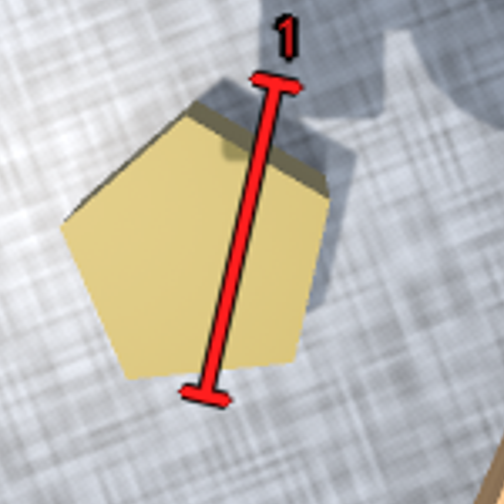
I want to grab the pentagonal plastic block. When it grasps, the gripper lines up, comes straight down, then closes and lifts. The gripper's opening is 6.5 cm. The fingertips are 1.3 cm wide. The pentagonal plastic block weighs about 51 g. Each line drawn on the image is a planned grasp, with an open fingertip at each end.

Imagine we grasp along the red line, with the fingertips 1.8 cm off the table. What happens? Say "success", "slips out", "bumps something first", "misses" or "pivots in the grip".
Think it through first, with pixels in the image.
Open fingertips: (205, 395) and (276, 83)
Way in: clear.
The fingers overlap it by 1.4 cm from their tips.
Width at the pads: 4.5 cm
Once gripped, the pads press on it about 20° from head-on.
Weight: about 51 g
Center of mass: (203, 241), 0.7 cm horizontally from the middle of where it's gripped
The pads can hold that.
Answer: success
